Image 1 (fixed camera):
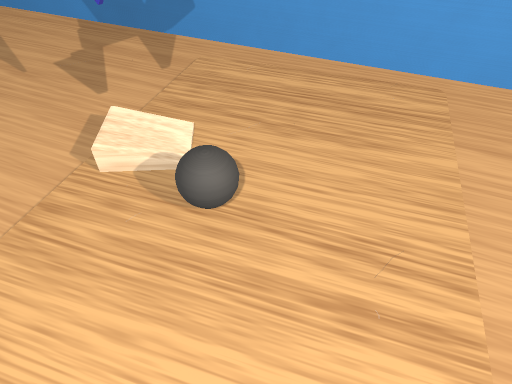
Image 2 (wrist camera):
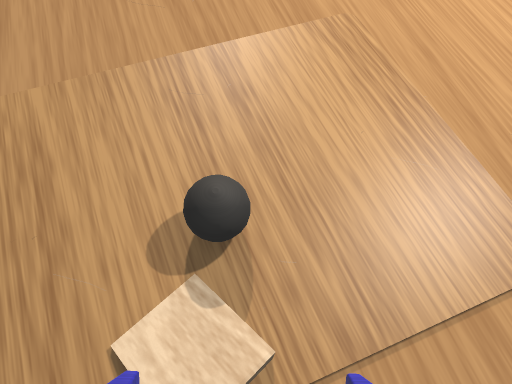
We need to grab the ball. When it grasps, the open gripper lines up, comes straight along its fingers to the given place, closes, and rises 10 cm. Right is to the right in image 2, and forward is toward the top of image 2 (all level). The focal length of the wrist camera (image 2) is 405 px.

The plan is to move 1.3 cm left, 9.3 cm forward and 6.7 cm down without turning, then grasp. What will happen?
It slips out as the fingers close.

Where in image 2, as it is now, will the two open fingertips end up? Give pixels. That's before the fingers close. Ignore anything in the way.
(165, 212) and (275, 215)

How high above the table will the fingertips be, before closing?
3.2 cm

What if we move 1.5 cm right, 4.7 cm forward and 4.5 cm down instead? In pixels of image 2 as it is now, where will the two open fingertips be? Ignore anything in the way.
(209, 278) and (343, 281)
